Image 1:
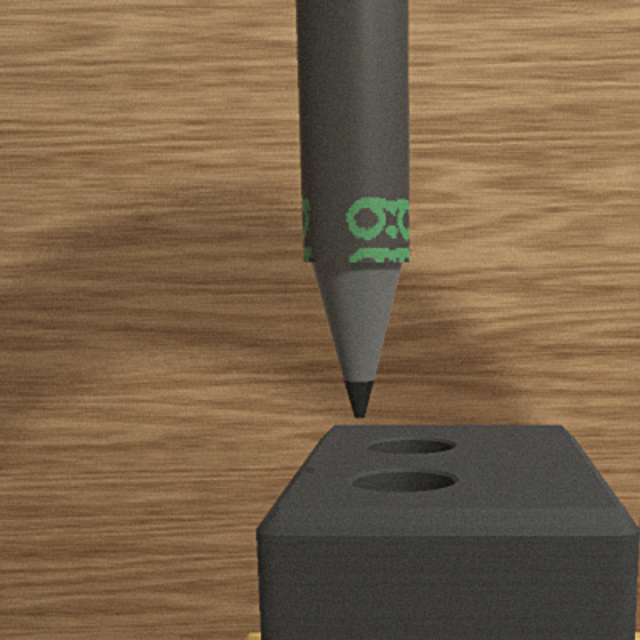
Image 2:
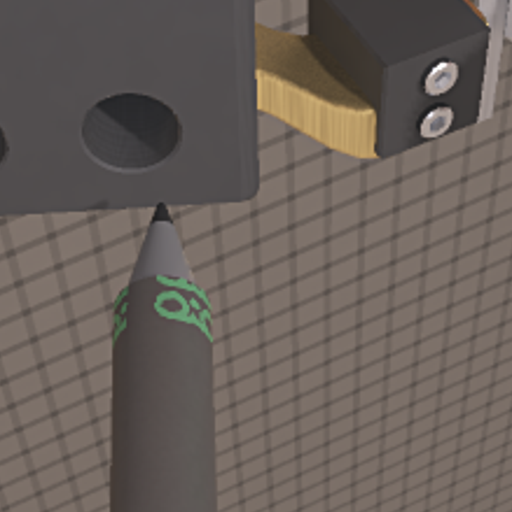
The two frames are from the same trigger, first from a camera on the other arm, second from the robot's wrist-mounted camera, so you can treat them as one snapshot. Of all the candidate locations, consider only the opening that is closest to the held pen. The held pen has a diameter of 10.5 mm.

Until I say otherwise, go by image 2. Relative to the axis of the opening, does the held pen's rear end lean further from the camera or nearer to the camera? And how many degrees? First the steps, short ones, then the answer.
Leading end at [161, 206]
30 mm back along its center line: [162, 415]
If it were straight, that would be at [159, 416]
The difference has a component of 0.9 px nearer to the camera
At about 5.92 px/mm, that's 0.9 / 5.92 = 0.2 mm
Its rear end leans asin(0.2 / 30) = 0° that way
So: 0 degrees

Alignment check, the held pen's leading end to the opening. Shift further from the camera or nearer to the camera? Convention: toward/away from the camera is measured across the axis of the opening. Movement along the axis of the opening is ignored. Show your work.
Image 2: leading end at [161, 206], opening at [130, 134]
Image 1: leading end at [359, 417], opening at [403, 479]
Let g be the gap along the axis, d the offset away from image 2's camera, and s the offset to the right in image 2
s ≈ 3.6 mm
In image 2 it looks 7.7 mm out along the axis: 0.67 g + 0.75 d - 0.01 s = 7.7
In image 1 it looks 6.4 mm out along the axis: 0.98 g + 0.03 d - 0.22 s = 6.4
Solving: g = 7.2 mm, d = 3.9 mm
So: nearer

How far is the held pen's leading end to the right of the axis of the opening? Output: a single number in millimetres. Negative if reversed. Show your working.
Leading end at [161, 206], opening at [130, 134]
Gap along the axis ≈ 7.2 mm
Pushed straight in, it lands at [161, 161]
Its miss has a component of 31.4 px to the right
Scale that way ≈ 8.7 px/mm
Offset = 31.4 / 8.7 = 3.6 mm
So: 3.6

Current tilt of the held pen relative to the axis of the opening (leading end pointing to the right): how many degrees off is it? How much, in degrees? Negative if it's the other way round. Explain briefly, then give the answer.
Leading end at [161, 206]
30 mm back along its center line: [162, 415]
If it were straight, that would be at [159, 416]
The difference has a component of 3.3 px to the right
At about 9.81 px/mm, that's 3.3 / 9.81 = 0.3 mm
Its rear end leans asin(0.3 / 30) = 1° that way, so its leading end points to the left
So: -1
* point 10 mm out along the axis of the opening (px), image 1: [402, 386]
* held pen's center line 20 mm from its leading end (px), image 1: [356, 215]
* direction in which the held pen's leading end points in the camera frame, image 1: [0.00, 0.97, 0.23]
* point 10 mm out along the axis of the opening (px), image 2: [129, 197]
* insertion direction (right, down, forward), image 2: [0.01, -0.84, 0.54]
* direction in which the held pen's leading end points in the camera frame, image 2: [0.00, -0.84, 0.54]
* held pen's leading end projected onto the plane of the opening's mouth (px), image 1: [360, 486]
